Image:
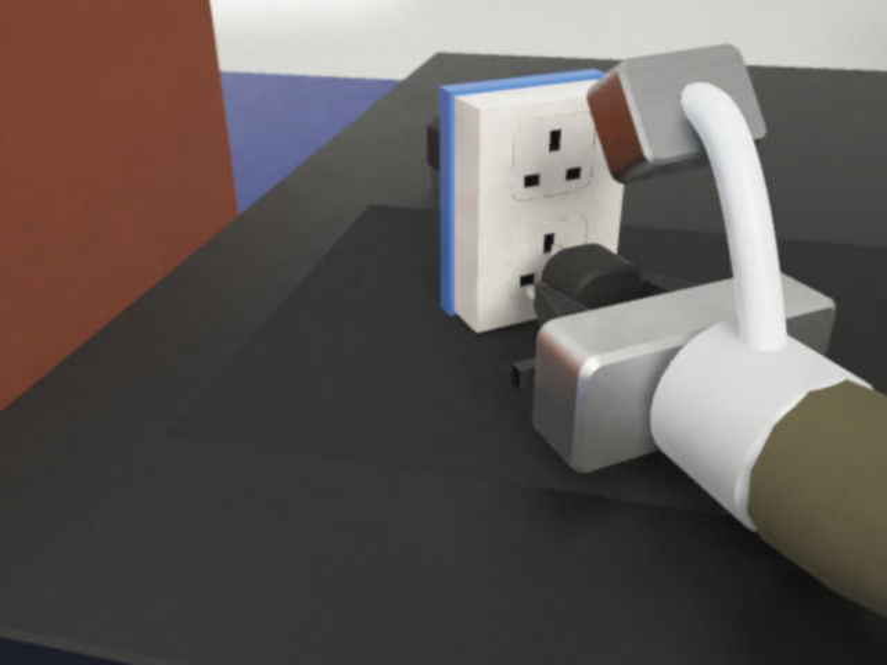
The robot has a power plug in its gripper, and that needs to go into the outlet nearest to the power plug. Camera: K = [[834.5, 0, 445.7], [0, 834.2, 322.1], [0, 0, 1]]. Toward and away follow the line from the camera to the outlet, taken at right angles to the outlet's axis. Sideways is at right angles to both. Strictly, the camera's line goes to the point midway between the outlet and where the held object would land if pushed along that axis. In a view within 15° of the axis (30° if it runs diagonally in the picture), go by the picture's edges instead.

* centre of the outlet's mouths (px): (547,257)
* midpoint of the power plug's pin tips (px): (554,266)
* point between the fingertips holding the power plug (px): (577,286)
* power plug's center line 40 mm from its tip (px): (601,301)
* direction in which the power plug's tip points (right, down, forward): [-0.41, -0.43, 0.81]
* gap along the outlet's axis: 10.3 mm
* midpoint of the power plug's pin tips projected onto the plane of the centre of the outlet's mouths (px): (542,258)
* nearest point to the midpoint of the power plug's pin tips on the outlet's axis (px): (559,265)
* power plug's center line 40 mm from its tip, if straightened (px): (603,301)
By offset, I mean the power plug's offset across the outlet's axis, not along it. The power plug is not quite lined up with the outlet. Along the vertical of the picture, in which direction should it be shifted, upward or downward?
Upward
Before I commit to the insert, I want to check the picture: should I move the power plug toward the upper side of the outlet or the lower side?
Move it toward the upper side in the picture.
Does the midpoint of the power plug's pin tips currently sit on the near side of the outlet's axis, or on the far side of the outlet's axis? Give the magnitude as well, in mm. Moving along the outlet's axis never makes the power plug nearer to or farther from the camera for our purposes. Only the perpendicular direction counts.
near side, 2.5 mm
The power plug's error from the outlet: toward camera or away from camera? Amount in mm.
Toward camera, 2.5 mm.
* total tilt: 1.2 deg
